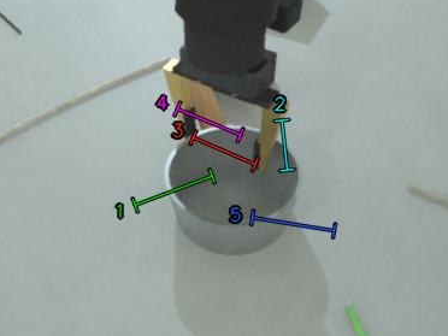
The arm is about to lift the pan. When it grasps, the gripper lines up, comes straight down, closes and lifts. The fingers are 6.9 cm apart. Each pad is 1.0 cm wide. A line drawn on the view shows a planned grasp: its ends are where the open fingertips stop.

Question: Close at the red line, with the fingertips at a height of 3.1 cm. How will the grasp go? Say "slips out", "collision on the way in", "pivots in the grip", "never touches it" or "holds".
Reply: pivots in the grip
